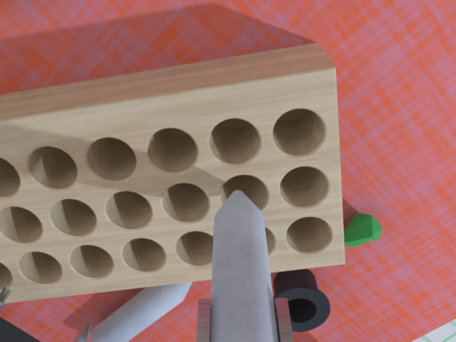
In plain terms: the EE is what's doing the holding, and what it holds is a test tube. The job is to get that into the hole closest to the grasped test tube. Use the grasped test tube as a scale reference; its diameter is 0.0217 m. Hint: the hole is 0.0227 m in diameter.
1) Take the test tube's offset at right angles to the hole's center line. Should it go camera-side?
No.

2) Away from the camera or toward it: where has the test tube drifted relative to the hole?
Toward it

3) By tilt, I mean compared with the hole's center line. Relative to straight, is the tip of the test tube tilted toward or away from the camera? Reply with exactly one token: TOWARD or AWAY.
TOWARD

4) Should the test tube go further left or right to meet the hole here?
right

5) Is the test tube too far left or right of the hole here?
left
